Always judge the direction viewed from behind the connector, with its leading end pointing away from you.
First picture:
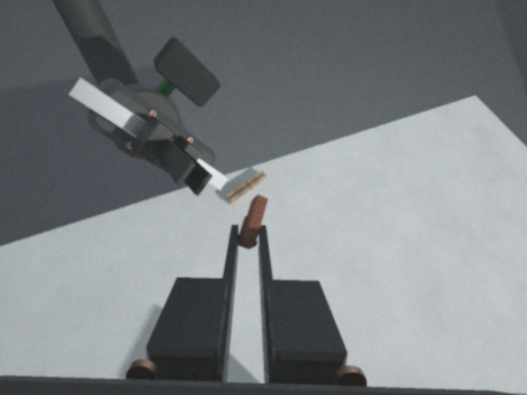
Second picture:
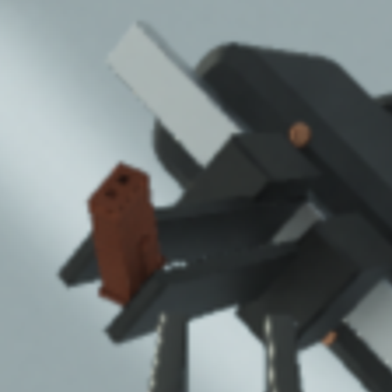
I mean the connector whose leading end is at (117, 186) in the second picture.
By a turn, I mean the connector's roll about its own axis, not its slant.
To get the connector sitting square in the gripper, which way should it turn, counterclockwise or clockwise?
counterclockwise
